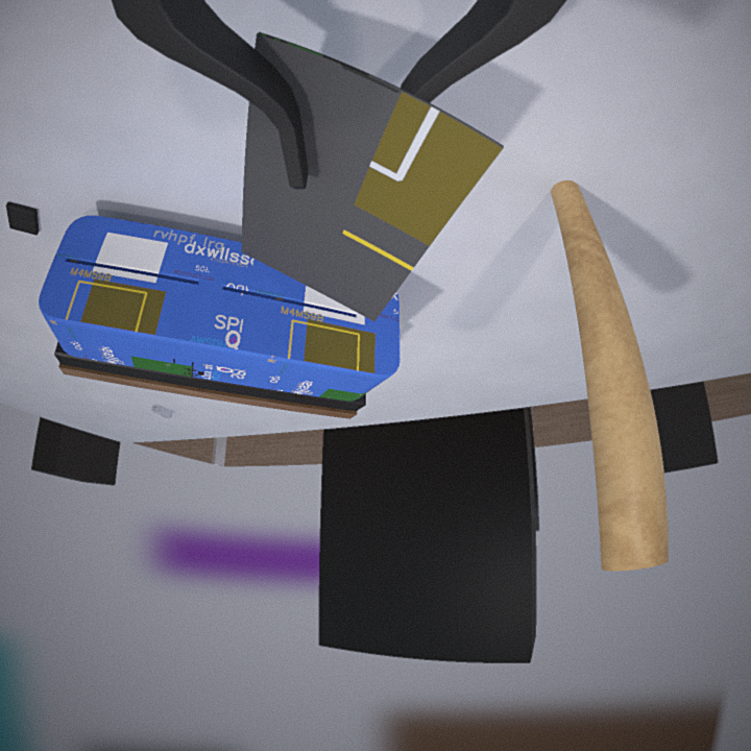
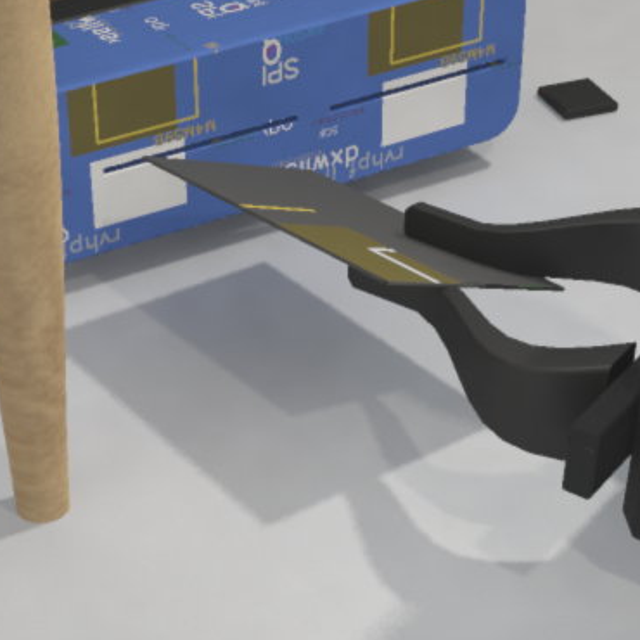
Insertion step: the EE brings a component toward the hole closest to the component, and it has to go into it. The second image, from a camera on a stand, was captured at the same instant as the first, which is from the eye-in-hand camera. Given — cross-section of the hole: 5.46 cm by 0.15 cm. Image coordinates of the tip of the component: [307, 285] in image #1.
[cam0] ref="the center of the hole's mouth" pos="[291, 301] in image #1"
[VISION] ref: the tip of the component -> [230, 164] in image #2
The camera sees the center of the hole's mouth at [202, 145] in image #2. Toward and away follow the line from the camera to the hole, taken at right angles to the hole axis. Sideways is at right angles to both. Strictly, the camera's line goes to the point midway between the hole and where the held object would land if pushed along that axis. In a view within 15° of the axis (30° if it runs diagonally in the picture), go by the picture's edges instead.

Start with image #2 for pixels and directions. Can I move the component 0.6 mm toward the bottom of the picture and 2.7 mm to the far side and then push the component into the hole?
Not yet. Swing the component's back end 9 deg toward the bottom of the picture and 3 deg to the near side, pivoting on its leading end. Roll it 22 deg counterclockwise, as seen from its back end. Then make that move, and push it straight in.
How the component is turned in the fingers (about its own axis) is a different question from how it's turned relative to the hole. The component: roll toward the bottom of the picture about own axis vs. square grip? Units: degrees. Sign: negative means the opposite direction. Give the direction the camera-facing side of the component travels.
-24
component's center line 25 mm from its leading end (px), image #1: [319, 246]
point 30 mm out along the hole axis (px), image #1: [315, 258]
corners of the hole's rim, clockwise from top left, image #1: [225, 285], [354, 313], [354, 316], [224, 289]
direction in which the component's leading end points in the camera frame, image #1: [-0.28, 0.28, 0.92]
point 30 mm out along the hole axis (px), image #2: [261, 194]
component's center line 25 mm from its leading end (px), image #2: [295, 196]
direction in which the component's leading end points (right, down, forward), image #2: [-0.55, -0.37, 0.75]
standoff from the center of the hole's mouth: 17.0 mm
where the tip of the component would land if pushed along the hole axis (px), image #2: [197, 137]
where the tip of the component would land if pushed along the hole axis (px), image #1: [294, 307]
